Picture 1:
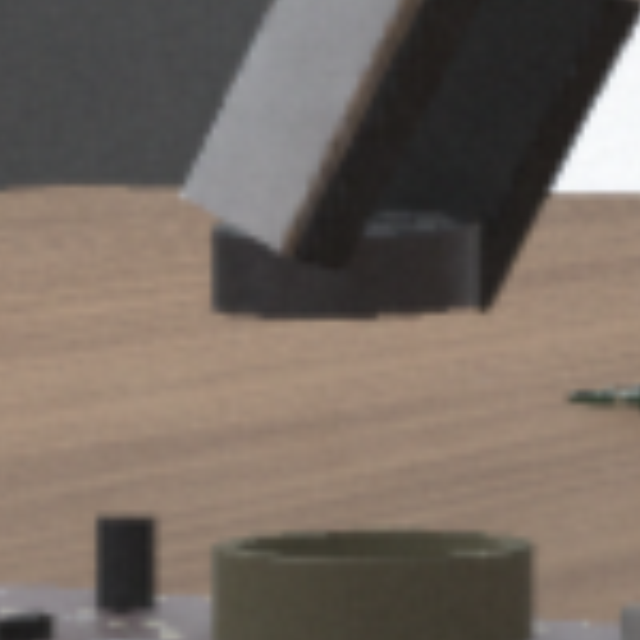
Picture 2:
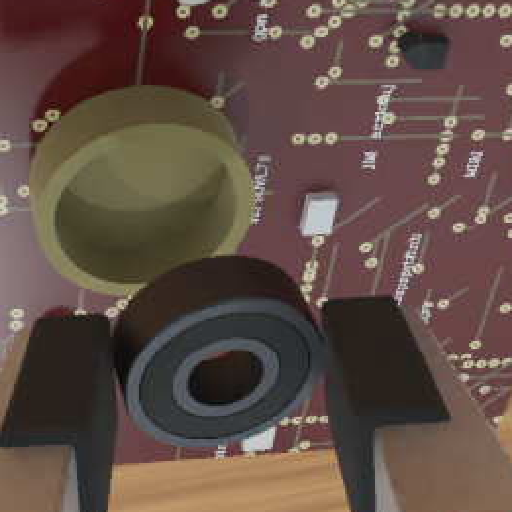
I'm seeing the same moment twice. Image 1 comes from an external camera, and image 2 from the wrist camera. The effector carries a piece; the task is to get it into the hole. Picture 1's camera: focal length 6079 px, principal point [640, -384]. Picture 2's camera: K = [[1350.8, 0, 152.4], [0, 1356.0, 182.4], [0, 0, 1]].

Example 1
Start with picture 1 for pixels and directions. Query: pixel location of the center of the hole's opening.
[372, 544]
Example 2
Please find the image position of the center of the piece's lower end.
[345, 305]
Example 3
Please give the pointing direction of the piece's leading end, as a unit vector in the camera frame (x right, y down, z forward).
[0.02, 1.00, -0.01]
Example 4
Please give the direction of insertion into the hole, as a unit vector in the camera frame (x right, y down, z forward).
[0.00, 1.00, -0.05]
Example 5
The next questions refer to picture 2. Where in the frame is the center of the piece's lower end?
[209, 332]
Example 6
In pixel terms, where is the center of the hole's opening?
[147, 214]
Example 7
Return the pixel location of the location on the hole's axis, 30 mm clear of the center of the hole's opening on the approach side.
[193, 385]
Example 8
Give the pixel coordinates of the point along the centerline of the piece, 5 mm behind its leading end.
[220, 362]
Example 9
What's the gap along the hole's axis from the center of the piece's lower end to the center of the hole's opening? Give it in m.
0.0214 m
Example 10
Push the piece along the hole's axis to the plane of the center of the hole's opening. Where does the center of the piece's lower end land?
[174, 216]
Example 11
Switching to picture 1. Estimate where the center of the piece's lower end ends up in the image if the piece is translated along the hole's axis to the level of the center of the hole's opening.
[345, 548]
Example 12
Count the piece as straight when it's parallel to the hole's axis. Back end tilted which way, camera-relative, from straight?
Toward the camera.
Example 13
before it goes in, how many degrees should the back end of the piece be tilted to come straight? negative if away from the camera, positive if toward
-2°
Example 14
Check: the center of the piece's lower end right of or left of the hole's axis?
left
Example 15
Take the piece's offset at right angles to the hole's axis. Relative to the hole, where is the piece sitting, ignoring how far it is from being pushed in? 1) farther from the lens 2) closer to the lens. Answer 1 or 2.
2
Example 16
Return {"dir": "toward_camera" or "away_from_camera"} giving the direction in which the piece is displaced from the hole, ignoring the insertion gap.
{"dir": "toward_camera"}
